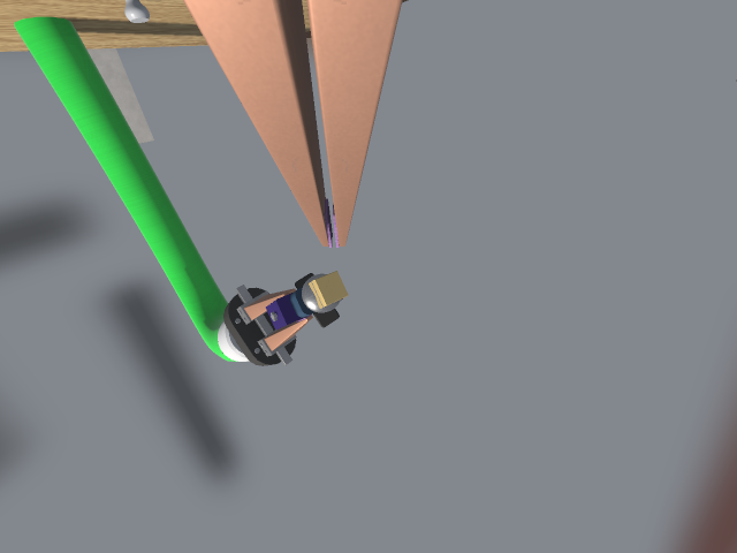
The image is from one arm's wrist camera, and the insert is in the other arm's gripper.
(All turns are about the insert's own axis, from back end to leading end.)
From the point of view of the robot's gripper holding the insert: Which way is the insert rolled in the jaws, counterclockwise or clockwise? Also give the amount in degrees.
Counterclockwise, 9°

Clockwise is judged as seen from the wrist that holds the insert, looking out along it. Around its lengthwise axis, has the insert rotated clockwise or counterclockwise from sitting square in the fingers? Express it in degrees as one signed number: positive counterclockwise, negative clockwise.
9

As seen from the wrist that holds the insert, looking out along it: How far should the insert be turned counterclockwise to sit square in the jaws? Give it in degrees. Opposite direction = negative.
-9

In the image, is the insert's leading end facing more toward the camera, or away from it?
Toward
